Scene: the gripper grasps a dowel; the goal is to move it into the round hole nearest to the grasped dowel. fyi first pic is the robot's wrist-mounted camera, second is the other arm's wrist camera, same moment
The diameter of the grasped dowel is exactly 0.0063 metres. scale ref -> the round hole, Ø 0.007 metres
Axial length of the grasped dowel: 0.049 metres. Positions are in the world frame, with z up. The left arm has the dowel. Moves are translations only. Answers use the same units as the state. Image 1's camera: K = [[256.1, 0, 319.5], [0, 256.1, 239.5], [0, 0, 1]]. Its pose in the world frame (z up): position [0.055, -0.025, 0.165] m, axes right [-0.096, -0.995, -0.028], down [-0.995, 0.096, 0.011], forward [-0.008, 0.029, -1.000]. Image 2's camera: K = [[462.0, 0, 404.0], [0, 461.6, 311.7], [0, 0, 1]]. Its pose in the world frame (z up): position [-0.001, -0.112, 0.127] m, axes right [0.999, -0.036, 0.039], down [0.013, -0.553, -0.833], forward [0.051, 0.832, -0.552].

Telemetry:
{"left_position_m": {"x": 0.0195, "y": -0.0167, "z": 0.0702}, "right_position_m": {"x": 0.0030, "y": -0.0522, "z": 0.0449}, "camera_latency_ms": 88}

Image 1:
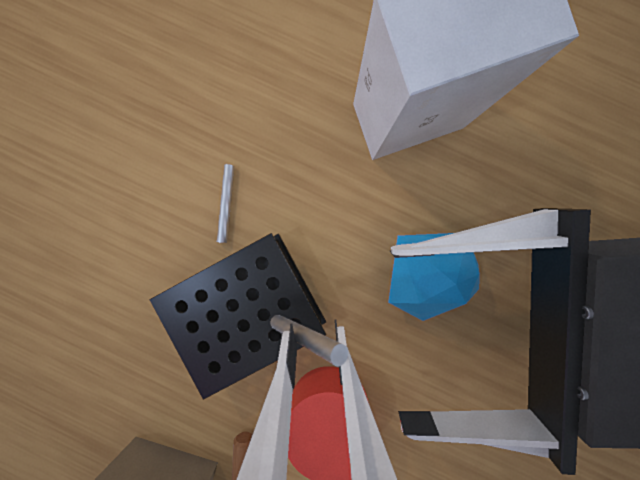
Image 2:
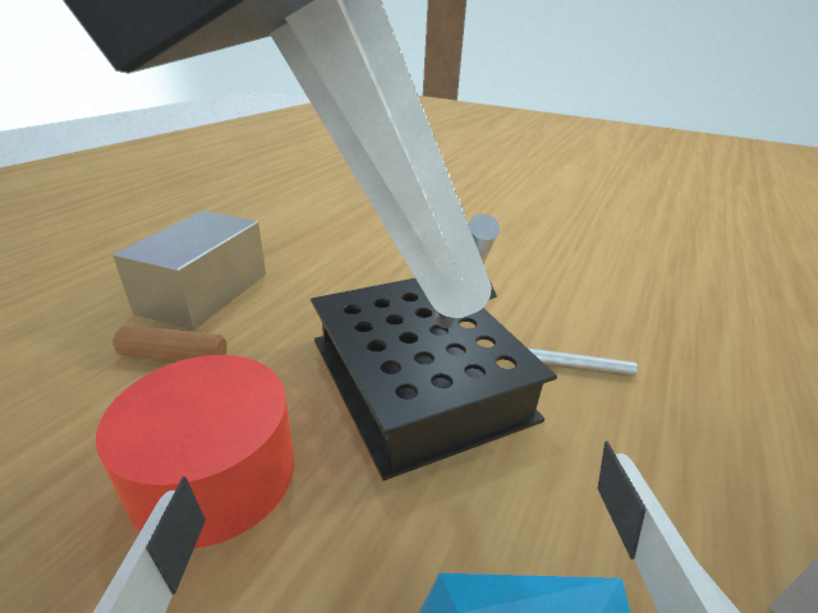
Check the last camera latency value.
88 ms
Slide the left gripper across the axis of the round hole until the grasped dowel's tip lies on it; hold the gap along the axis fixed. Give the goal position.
{"x": 0.0209, "y": -0.0155, "z": 0.0702}
